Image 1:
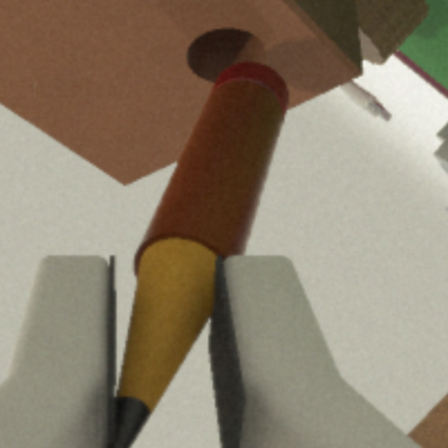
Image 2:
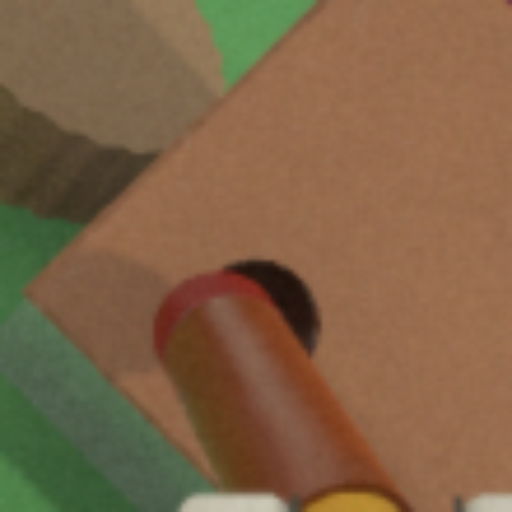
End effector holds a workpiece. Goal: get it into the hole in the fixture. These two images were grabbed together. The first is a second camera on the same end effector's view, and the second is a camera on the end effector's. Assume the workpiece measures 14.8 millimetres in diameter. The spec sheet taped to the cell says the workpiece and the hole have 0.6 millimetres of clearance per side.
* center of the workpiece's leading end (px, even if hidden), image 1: [251, 94]
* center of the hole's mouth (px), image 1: [226, 57]
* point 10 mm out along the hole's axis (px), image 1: [226, 95]
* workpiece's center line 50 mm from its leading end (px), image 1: [192, 252]
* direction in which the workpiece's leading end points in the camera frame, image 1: [0.30, -0.56, 0.77]
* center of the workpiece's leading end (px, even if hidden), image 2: [213, 328]
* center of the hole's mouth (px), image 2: [255, 324]
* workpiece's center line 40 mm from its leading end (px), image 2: [301, 479]
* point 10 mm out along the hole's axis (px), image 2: [254, 327]
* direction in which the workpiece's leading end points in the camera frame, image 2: [-0.30, -0.49, 0.82]
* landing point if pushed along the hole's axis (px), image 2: [215, 325]
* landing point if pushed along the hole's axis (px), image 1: [250, 58]
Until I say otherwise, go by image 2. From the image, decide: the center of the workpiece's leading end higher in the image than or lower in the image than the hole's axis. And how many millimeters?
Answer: lower, 0.1 mm
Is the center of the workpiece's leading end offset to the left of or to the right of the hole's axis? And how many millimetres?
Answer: left, 4.9 mm
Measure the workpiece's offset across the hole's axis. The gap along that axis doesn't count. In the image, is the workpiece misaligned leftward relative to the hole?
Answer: Yes
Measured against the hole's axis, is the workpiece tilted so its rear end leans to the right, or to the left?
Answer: right
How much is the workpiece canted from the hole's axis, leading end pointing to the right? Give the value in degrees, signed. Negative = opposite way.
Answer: -14
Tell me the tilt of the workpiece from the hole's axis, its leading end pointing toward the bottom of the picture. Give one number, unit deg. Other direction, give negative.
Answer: -20
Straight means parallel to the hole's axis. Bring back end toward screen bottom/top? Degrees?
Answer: Toward screen top, 20°
